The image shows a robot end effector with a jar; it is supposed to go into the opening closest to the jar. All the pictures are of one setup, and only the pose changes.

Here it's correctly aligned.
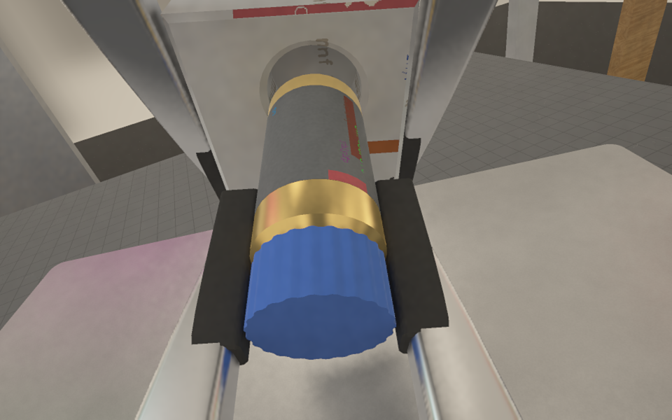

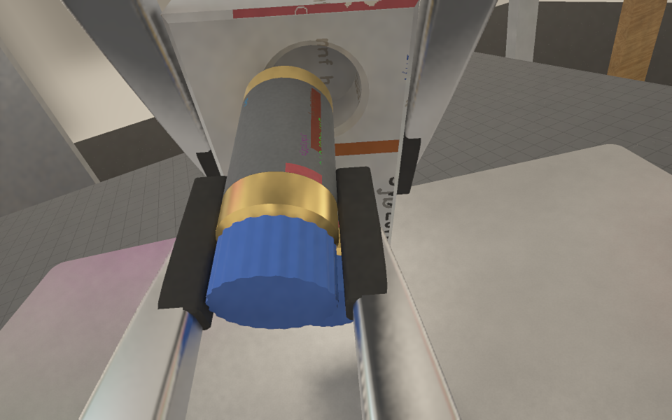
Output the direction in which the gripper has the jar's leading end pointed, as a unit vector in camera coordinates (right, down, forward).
[-0.04, -0.79, 0.62]

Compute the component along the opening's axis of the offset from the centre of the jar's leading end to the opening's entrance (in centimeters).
0.2 cm

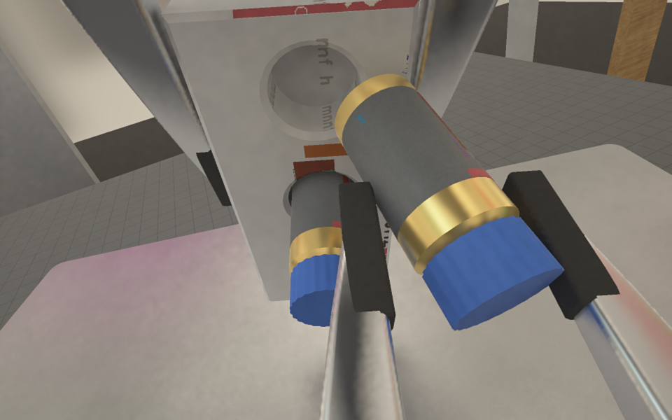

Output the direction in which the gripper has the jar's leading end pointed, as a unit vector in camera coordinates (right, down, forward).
[-0.37, -0.76, 0.53]

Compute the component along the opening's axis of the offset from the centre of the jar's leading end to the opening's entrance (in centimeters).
0.5 cm

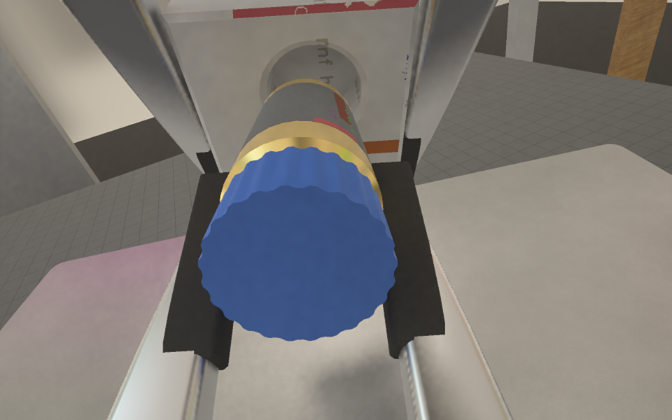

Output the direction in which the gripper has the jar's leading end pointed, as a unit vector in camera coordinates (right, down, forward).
[-0.06, -0.49, 0.87]

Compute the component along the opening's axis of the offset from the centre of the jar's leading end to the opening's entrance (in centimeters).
1.3 cm

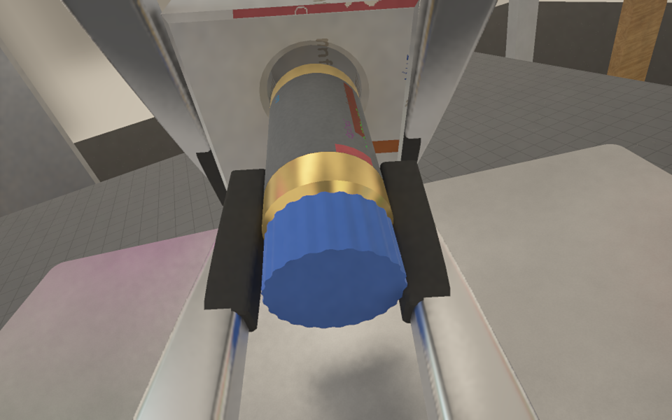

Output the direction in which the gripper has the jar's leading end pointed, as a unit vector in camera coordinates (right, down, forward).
[-0.09, -0.71, 0.70]

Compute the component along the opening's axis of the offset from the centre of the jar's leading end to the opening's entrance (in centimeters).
0.4 cm

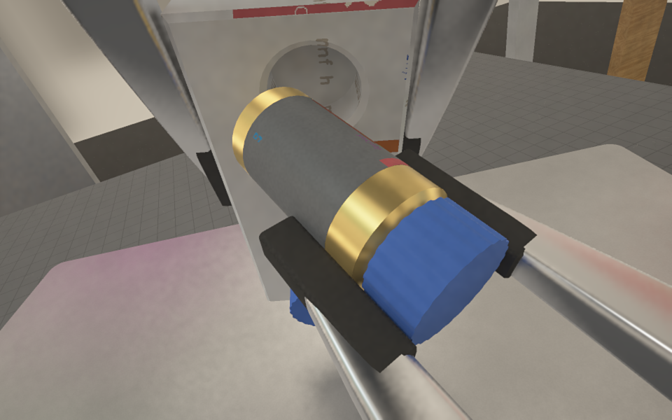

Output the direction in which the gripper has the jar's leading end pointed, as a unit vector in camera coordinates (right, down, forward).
[-0.61, -0.57, 0.55]

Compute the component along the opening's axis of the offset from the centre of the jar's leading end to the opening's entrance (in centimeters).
1.5 cm

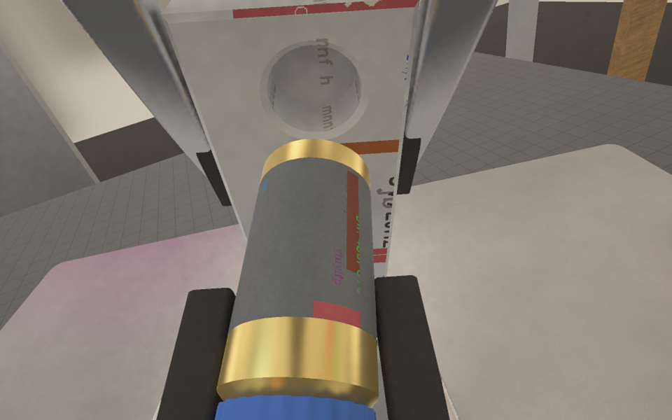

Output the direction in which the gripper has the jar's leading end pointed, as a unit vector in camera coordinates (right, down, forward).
[0.03, -0.79, 0.61]

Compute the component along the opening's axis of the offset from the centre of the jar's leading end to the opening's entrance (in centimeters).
3.1 cm

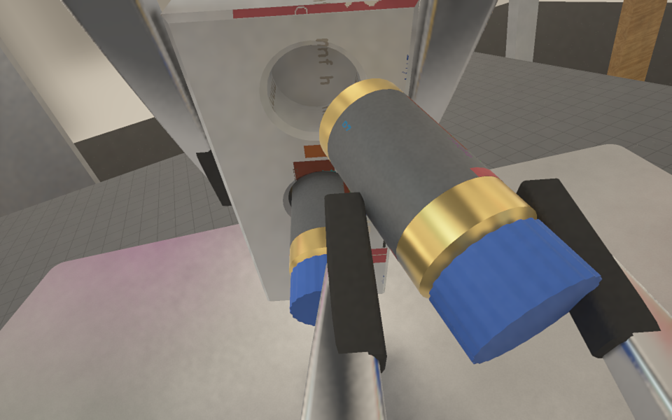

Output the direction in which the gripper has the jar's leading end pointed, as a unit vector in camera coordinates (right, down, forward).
[-0.41, -0.68, 0.61]

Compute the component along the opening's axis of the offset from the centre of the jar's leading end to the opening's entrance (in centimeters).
1.4 cm
